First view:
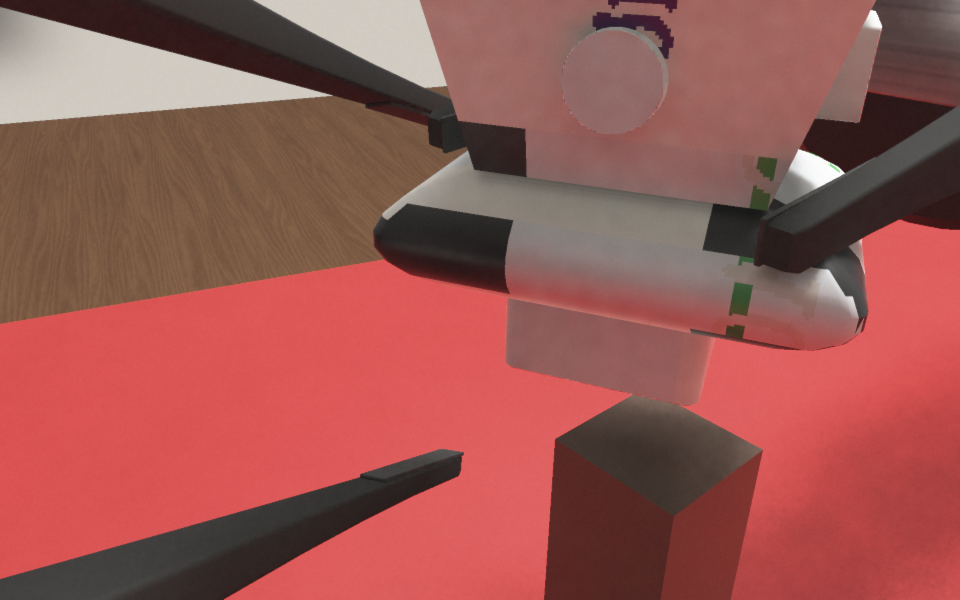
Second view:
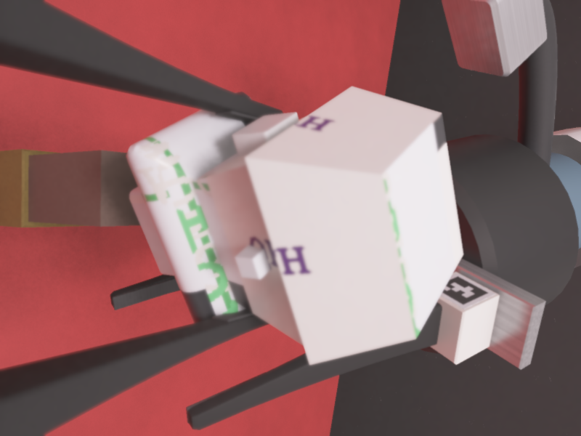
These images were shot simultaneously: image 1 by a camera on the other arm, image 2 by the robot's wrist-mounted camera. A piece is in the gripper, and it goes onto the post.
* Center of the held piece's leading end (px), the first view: (617, 340)
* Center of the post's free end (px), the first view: (658, 444)
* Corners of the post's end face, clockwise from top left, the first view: (554, 438), (645, 386), (763, 449), (673, 516)
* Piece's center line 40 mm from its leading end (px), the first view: (649, 46)
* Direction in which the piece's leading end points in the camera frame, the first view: [-0.02, 0.89, 0.46]
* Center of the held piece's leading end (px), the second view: (177, 214)
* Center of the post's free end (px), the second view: (132, 189)
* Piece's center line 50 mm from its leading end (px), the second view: (327, 218)
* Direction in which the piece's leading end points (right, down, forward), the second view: [-0.81, -0.02, 0.58]
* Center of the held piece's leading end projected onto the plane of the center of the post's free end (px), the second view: (141, 212)
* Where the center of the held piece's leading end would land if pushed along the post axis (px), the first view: (607, 431)
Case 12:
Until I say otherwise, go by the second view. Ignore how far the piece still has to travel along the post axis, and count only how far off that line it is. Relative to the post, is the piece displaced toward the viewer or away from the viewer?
Away from the viewer
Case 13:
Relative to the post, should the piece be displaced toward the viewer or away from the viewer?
Toward the viewer
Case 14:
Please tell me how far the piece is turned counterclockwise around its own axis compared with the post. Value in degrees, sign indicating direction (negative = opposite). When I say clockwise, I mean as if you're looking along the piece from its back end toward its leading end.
+27
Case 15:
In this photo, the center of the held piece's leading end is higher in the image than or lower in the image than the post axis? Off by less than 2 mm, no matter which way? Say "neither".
Lower
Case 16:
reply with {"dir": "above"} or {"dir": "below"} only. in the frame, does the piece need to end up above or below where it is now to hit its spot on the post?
{"dir": "above"}
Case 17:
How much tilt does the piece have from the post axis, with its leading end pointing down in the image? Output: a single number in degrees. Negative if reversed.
0
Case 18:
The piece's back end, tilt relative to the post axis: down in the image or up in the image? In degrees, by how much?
0°
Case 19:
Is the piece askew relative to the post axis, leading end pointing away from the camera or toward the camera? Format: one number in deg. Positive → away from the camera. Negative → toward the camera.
0
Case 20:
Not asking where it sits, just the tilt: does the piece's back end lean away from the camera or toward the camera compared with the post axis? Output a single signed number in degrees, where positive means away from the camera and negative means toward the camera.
0
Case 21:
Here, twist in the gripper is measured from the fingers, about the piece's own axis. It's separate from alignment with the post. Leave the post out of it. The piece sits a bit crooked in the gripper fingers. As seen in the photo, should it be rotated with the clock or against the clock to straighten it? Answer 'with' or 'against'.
with
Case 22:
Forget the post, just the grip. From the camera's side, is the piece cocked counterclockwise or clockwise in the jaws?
counterclockwise
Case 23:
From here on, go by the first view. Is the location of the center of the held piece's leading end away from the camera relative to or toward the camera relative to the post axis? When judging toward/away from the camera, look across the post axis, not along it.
Away
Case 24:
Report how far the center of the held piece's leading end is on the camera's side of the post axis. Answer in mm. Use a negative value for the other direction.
-1
